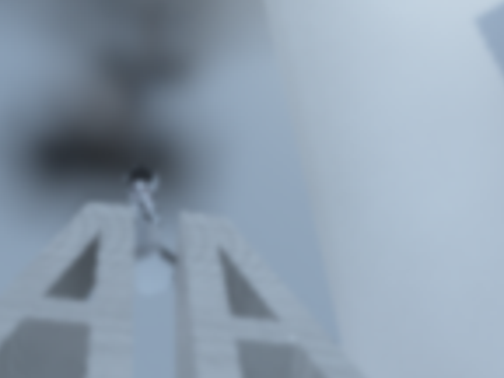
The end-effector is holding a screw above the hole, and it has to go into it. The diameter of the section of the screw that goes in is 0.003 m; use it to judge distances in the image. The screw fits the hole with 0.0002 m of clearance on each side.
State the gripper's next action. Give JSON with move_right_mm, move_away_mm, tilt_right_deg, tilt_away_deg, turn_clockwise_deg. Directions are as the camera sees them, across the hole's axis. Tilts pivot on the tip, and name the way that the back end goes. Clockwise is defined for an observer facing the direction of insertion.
{"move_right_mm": 0.1, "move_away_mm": 5.1, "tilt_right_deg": -3, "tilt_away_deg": -6, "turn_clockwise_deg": 0}
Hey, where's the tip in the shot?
[140, 193]
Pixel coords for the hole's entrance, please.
[140, 179]
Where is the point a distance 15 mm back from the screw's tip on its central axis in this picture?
[150, 265]
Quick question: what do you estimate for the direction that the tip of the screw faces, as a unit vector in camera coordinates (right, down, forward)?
[-0.08, -0.48, 0.87]
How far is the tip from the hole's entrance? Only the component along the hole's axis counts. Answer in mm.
16.8 mm
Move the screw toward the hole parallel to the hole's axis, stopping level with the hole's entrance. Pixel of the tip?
[139, 142]
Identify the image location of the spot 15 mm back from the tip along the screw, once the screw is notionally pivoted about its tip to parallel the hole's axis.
[142, 252]
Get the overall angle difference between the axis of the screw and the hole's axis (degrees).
7°
